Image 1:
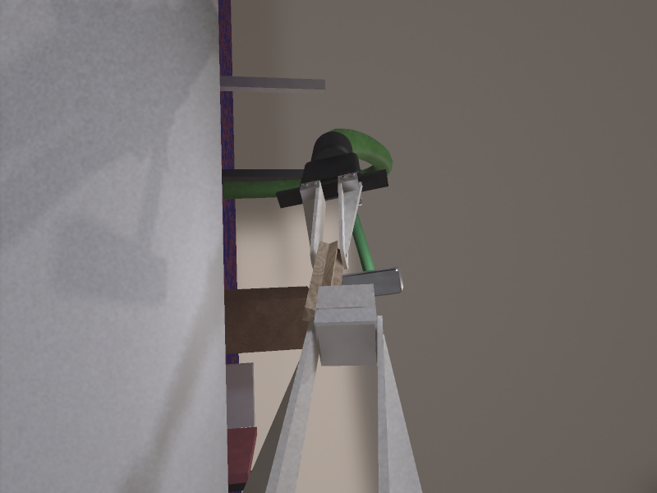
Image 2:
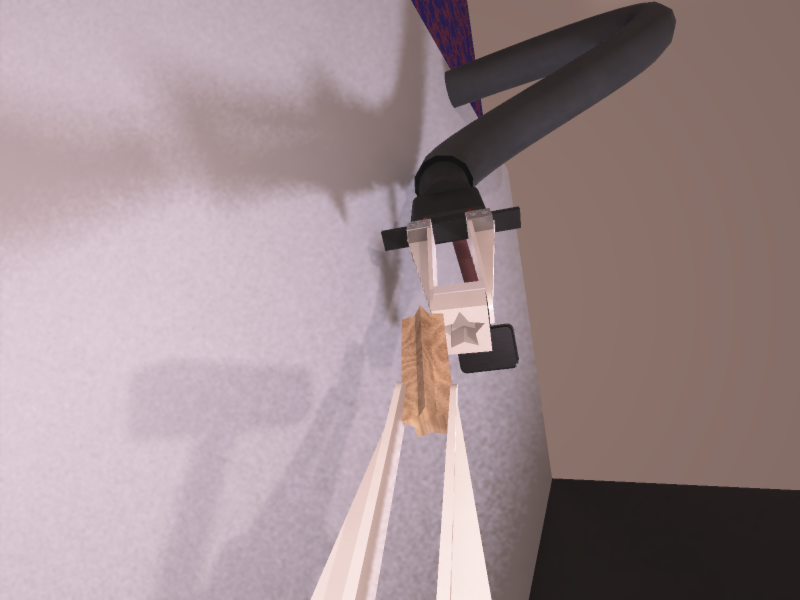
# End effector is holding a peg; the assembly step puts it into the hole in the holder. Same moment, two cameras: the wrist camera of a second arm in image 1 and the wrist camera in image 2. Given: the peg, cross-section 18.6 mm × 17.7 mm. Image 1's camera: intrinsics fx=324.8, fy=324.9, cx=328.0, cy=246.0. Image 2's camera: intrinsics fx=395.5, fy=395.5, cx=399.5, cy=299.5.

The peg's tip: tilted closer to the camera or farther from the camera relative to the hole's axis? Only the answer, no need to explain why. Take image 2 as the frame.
closer
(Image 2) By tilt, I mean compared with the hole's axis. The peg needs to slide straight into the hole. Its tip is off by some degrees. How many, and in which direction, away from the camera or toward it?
8 degrees, toward the camera.
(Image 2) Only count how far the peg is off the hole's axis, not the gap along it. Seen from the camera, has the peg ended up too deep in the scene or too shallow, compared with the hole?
Too shallow
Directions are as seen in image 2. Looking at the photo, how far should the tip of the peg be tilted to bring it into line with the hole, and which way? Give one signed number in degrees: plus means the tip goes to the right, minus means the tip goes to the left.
6°
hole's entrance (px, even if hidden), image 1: [347, 306]
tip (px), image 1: [318, 317]
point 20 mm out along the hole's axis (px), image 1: [347, 280]
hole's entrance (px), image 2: [462, 331]
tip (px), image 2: [423, 321]
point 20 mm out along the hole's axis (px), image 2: [463, 359]
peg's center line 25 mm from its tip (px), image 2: [425, 363]
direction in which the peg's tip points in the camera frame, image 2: [0.00, -0.63, 0.78]
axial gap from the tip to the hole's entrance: 6 mm
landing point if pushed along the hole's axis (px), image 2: [424, 313]
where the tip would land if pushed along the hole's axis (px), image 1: [317, 326]
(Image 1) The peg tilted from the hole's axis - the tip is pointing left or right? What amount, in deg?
3° left
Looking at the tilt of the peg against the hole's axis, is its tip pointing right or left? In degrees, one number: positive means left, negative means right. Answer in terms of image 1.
3
